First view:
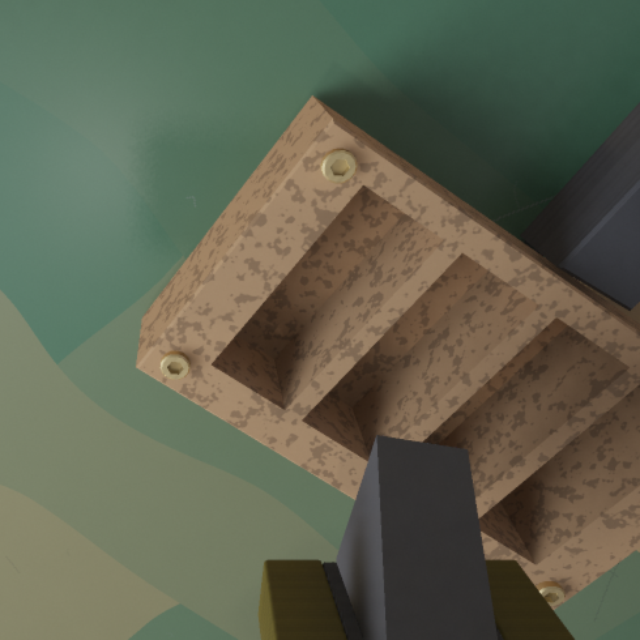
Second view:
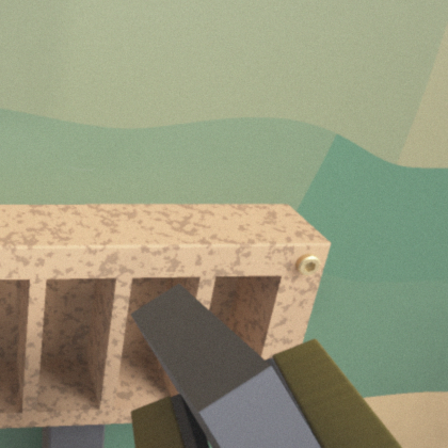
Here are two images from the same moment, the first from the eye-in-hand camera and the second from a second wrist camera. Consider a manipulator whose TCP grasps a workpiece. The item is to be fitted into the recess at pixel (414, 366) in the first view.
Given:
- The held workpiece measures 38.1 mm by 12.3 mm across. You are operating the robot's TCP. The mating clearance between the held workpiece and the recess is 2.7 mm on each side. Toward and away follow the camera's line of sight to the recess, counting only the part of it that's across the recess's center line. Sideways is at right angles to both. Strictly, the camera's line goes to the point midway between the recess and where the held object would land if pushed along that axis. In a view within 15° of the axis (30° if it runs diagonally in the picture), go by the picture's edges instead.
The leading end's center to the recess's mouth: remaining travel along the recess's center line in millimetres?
24.0 mm

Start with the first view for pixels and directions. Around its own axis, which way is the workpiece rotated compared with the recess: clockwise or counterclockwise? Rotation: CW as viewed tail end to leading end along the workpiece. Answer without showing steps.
Counterclockwise

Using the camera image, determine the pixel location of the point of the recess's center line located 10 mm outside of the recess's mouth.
[431, 397]

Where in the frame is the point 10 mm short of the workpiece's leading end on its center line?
[397, 570]

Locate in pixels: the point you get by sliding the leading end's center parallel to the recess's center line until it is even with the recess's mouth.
[360, 418]

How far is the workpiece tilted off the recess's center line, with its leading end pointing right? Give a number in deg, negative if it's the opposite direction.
16

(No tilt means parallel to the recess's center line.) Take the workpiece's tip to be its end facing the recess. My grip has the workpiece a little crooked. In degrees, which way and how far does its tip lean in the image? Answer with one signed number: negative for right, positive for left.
-16°

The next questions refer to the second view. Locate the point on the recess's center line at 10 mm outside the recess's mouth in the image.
[167, 375]

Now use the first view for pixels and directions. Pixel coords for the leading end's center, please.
[394, 509]

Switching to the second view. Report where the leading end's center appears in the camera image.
[200, 373]

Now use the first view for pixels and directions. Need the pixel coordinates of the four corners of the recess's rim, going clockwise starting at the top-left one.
[462, 252], [539, 305], [372, 464], [301, 420]

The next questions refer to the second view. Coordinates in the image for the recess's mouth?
[155, 346]

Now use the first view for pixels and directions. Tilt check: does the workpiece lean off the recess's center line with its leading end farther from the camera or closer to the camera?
Closer

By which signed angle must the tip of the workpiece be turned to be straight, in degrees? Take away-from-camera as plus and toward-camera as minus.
+12°

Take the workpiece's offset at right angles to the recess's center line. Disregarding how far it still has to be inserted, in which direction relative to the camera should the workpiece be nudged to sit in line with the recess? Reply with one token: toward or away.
toward

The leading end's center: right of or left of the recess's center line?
Left

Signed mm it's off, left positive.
12.9 mm

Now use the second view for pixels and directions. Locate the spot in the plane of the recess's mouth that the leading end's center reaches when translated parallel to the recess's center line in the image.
[163, 300]

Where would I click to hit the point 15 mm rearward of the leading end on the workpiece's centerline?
[230, 411]

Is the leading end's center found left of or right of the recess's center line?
Right
